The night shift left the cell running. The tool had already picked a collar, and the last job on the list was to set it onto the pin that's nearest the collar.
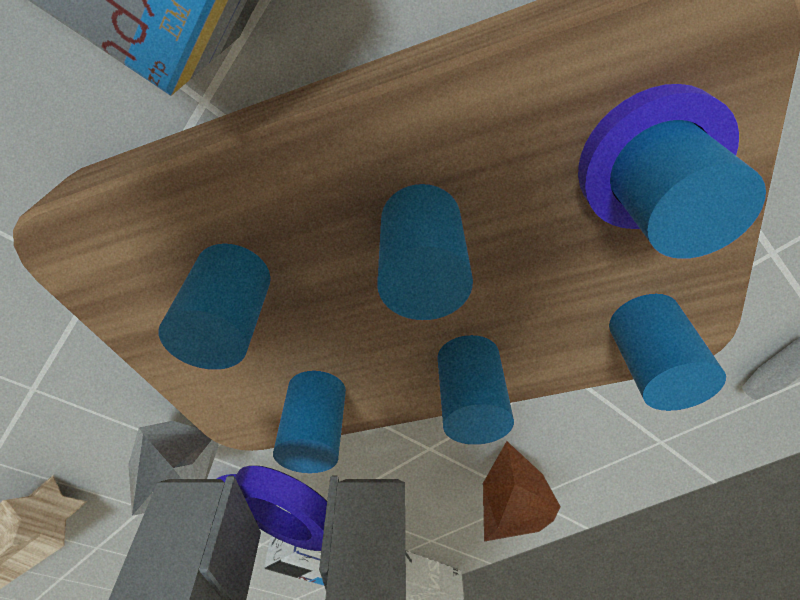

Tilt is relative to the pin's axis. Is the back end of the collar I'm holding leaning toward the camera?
No.

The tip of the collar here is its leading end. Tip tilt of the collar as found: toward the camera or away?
As found, the tip is tilted 5° toward the camera.

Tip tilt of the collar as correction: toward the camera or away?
As correction, the tip should be tilted 5° away from the camera.

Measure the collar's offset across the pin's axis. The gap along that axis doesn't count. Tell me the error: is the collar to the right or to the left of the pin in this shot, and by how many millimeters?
To the left, 1.9 millimeters

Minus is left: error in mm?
-1.9 mm

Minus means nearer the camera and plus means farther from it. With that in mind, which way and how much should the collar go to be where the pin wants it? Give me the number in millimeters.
+3.0 mm

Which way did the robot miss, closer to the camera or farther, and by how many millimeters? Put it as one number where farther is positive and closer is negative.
-3.0 mm

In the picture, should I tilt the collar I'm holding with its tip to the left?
Yes

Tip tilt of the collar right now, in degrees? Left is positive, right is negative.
-20°
